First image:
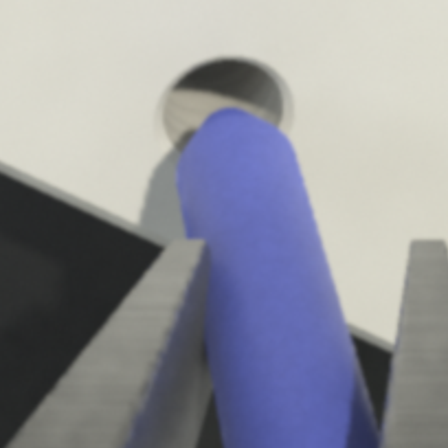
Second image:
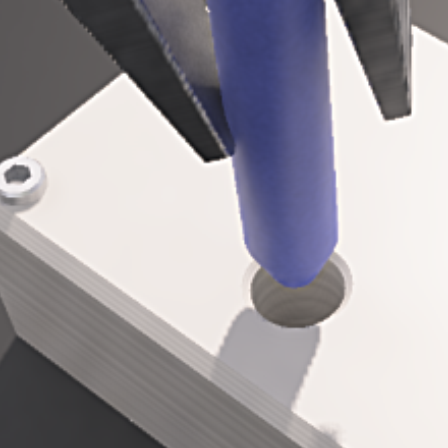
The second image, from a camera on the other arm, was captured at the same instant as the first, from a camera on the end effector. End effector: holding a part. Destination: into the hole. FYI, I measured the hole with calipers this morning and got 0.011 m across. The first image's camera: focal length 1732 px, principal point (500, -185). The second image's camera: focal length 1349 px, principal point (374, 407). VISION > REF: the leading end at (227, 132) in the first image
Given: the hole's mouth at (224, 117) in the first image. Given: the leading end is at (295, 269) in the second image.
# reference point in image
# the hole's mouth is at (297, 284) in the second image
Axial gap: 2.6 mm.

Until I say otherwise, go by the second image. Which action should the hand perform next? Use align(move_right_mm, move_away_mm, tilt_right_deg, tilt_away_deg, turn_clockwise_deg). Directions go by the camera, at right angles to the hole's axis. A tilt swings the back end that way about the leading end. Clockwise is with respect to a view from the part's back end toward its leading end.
align(0.0, -0.1, 0, 0, 0)
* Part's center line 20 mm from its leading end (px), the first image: (260, 266)
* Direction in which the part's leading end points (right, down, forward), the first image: [-0.27, -0.37, 0.89]
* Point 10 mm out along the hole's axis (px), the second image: (291, 228)
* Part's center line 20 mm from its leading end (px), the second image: (282, 146)
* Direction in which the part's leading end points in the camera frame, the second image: [0.02, 0.53, 0.85]
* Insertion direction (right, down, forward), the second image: [0.02, 0.53, 0.85]
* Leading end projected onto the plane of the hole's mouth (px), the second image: (296, 283)
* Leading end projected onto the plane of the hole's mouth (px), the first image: (224, 116)
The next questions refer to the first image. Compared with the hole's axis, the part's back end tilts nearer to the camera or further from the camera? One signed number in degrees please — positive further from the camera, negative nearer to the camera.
0
